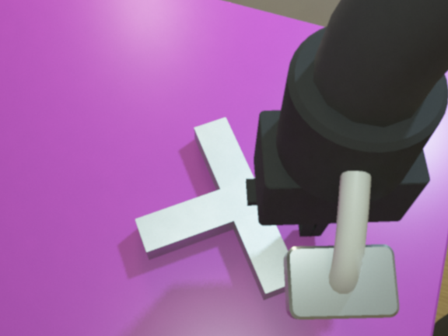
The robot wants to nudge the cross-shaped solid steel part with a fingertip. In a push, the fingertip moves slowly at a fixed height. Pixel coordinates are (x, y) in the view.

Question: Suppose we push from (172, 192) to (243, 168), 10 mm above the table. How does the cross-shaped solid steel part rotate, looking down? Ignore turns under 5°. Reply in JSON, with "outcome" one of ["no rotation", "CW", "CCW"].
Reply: {"outcome": "CW"}
